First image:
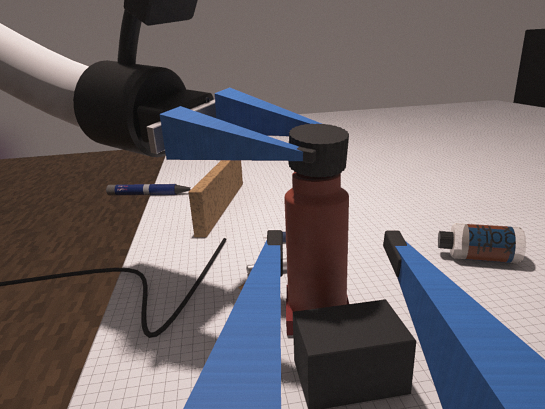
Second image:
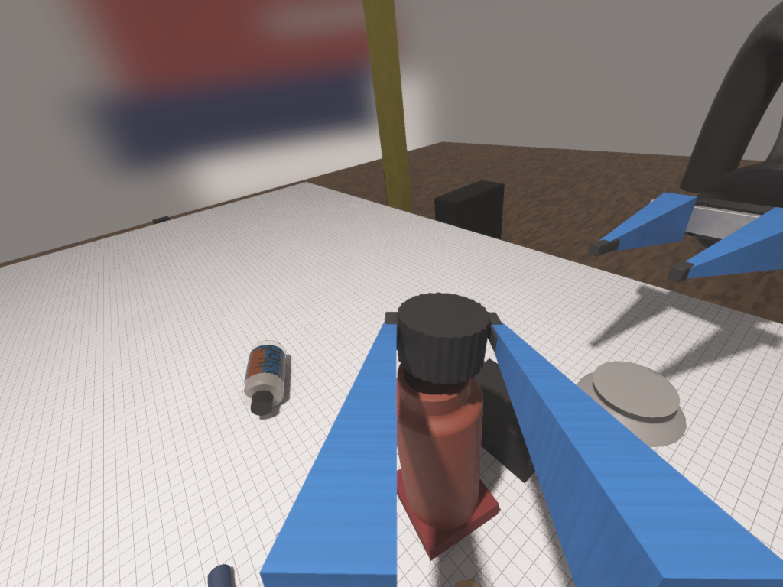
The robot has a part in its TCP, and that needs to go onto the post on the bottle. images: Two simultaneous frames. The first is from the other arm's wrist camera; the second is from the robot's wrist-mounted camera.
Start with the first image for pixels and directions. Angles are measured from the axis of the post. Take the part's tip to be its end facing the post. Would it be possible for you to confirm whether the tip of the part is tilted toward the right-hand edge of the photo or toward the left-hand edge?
It is tilted toward the left-hand edge.
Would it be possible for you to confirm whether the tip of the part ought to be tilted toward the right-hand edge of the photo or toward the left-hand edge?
It ought to be tilted toward the right-hand edge.
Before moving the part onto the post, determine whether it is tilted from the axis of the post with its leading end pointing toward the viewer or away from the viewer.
Away
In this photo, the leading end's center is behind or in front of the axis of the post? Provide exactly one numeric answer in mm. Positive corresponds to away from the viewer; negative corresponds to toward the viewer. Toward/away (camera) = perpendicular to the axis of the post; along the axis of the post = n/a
-4.2
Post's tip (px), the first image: (316, 173)
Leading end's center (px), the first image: (317, 164)
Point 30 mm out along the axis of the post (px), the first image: (315, 129)
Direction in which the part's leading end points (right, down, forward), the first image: [0.00, 0.86, 0.51]
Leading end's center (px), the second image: (440, 355)
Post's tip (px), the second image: (433, 370)
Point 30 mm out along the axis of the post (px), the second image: (429, 318)
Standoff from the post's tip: 7.2 mm
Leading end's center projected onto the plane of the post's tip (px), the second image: (440, 366)
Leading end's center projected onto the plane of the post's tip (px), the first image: (317, 175)
